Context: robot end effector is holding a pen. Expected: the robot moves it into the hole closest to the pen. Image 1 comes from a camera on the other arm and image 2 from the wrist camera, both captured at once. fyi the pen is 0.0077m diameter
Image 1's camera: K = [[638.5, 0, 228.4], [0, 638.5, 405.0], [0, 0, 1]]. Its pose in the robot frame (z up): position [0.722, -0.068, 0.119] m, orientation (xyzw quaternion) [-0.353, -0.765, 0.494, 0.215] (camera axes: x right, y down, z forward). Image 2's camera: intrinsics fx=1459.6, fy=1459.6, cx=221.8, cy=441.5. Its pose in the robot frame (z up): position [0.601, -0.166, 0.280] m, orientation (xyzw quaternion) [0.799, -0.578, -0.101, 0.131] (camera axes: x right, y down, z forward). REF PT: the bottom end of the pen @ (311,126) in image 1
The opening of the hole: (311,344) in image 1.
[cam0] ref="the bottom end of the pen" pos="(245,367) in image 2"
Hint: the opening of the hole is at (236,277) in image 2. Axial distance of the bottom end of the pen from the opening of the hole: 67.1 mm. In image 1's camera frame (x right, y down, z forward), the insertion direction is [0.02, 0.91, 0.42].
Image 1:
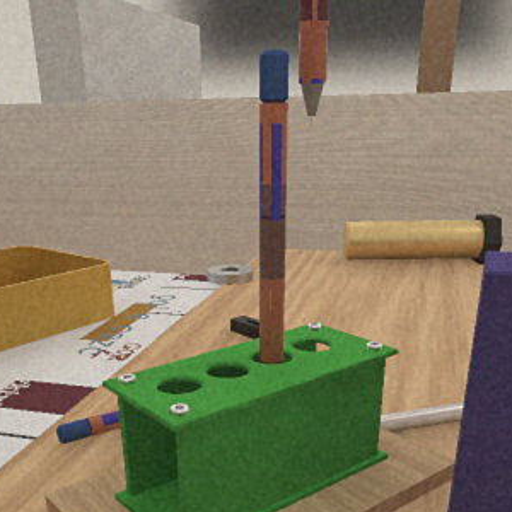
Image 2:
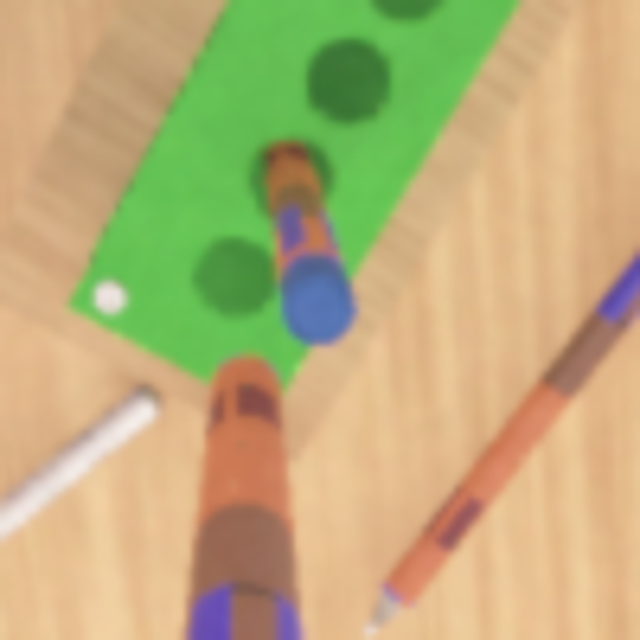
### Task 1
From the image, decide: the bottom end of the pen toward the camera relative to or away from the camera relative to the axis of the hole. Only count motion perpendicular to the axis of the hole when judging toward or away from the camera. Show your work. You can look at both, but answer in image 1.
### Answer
Image 1: leading end at (311,126), hole at (311,344)
Image 2: leading end at (245,367), hole at (236,277)
Let g be the gap along the axis, d the offset away from image 1's camera, and s the offset to the right in image 1
s ≈ -2.3 mm
In image 1 it looks 62.1 mm out along the axis: 0.94 g + 0.33 d = 62.1
In image 2 it looks 10.5 mm out along the axis: 0.22 g + 0.94 d + 0.27 s = 10.5
Solving: g = 67.5 mm, d = -4.0 mm
Final answer: toward
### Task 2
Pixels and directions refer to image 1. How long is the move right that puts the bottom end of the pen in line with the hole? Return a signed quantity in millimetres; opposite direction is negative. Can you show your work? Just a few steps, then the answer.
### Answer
Leading end at (311,126), hole at (311,344)
Gap along the axis ≈ 67.1 mm
Pushed straight in, it lands at (304,347)
Its miss has a component of 7.0 px left
Scale that way ≈ 3.02 px/mm
Offset = 7.0 / 3.02 = 2.3 mm
Final answer: +2.3
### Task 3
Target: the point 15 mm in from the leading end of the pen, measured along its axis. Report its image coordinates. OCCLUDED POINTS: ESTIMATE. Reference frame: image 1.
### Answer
(312,67)
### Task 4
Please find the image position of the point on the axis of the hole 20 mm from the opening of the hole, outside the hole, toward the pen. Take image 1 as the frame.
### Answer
(313,285)
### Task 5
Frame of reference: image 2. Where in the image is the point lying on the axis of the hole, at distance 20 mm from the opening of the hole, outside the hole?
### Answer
(235,306)
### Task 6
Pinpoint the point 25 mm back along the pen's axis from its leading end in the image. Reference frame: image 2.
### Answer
(245,419)
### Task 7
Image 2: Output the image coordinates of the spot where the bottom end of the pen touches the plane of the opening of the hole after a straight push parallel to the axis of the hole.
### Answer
(243,251)
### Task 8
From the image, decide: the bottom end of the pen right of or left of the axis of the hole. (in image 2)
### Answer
right
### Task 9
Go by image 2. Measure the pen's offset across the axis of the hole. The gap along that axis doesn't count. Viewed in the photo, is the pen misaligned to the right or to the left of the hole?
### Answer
Right
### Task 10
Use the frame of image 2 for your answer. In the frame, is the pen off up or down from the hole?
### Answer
up
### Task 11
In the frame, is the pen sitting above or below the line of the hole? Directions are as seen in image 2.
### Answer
Above
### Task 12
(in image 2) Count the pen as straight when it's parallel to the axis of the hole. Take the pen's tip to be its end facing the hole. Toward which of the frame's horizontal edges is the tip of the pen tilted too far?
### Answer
Toward the bottom edge
